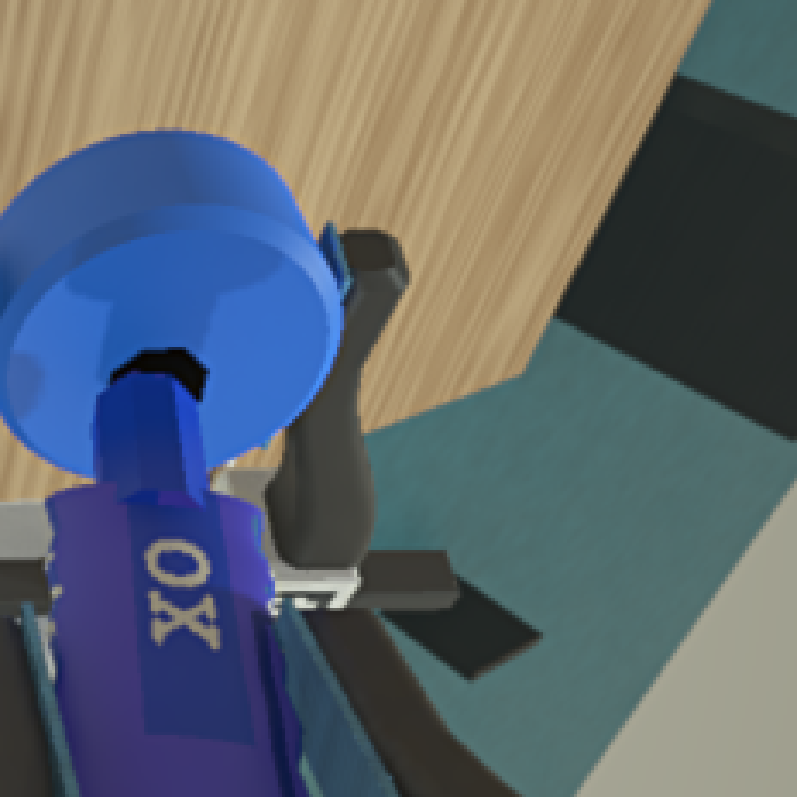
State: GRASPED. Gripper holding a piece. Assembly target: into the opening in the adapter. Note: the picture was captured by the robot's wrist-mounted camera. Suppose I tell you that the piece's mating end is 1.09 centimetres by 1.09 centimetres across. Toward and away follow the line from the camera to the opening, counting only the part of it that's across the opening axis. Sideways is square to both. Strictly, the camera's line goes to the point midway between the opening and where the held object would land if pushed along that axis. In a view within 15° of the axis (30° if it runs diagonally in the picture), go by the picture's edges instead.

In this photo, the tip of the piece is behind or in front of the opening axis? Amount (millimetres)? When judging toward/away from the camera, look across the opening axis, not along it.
in front, 1.3 mm
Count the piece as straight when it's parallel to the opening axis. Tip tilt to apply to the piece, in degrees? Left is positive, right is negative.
+6°
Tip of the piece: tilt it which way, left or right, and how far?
6° to the left
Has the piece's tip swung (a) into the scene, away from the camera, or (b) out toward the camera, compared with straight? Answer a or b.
a
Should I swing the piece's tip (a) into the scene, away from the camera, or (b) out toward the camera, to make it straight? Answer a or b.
b
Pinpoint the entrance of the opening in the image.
(156, 387)
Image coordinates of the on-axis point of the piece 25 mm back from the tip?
(158, 569)
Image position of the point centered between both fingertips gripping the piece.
(151, 639)
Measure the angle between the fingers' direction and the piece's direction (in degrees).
14°
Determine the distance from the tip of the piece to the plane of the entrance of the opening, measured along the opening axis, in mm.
4.7 mm
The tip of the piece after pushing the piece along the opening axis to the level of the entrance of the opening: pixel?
(135, 385)
